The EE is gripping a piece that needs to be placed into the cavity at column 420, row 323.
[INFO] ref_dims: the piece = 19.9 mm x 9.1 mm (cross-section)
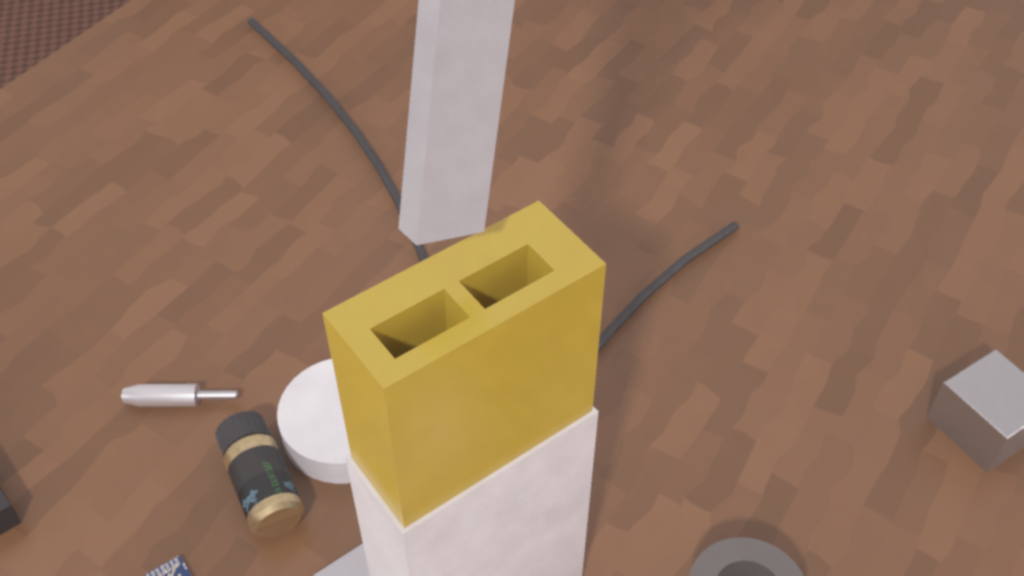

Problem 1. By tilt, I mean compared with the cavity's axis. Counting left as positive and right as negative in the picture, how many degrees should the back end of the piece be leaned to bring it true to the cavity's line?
9°

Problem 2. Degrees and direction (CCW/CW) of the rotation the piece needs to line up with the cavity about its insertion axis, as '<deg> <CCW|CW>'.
4 CCW

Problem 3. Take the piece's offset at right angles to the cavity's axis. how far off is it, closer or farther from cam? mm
farther, 14 mm

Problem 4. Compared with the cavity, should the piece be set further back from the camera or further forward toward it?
Further forward

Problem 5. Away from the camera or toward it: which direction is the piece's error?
Away from the camera.

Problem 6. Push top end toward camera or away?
toward

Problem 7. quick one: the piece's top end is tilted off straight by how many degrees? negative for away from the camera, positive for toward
-17°

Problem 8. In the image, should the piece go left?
Yes

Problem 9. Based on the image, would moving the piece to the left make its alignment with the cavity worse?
No
